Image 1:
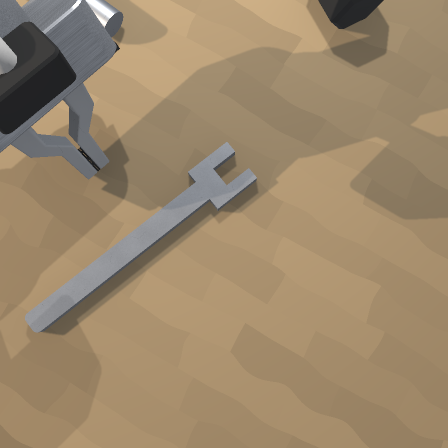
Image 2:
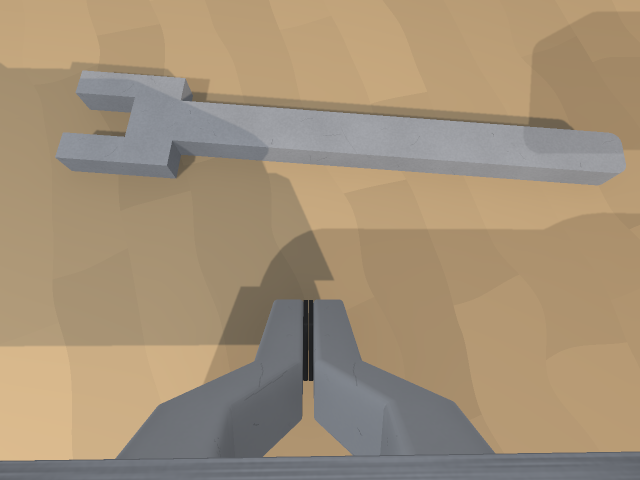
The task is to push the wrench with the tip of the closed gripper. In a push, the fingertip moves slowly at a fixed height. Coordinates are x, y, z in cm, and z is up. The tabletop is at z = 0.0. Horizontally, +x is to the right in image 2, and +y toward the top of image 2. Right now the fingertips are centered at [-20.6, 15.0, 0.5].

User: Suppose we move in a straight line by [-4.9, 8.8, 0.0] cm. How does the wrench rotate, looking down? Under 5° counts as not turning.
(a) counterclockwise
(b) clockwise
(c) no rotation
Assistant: b
